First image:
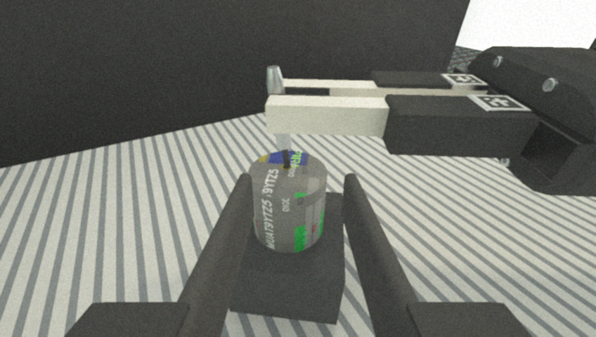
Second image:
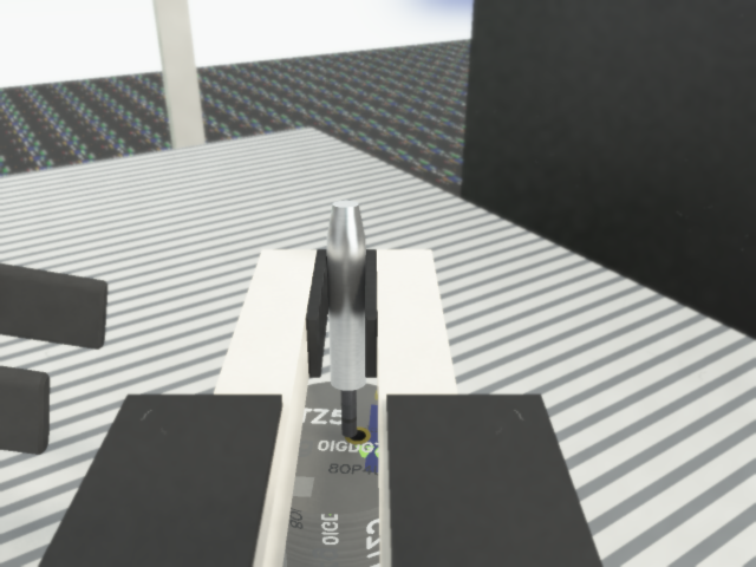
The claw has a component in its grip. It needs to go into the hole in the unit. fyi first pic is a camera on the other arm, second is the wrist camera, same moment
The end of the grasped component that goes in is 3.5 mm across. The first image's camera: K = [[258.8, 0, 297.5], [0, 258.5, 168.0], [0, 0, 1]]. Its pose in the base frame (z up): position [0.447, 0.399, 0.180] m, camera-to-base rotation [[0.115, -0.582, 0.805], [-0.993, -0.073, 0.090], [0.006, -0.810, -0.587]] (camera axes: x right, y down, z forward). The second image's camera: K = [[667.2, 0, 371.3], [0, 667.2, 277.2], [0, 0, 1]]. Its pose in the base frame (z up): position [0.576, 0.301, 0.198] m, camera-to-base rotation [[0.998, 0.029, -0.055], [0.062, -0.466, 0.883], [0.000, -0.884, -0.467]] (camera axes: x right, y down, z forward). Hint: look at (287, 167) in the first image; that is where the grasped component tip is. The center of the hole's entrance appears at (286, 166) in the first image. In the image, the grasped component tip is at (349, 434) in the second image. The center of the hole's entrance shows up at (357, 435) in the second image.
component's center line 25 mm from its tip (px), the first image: (281, 127)
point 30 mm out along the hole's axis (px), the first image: (285, 118)
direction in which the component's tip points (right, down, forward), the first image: [0.10, 0.81, 0.58]
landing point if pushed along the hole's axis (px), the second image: (349, 438)
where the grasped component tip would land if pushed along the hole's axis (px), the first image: (287, 168)

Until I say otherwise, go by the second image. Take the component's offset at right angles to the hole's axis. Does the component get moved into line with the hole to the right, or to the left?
right

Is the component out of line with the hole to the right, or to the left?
left

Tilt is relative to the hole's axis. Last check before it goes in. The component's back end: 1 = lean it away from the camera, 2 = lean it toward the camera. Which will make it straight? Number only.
2

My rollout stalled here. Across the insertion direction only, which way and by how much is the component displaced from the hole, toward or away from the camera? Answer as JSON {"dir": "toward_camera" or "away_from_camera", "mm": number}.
{"dir": "toward_camera", "mm": 0.9}
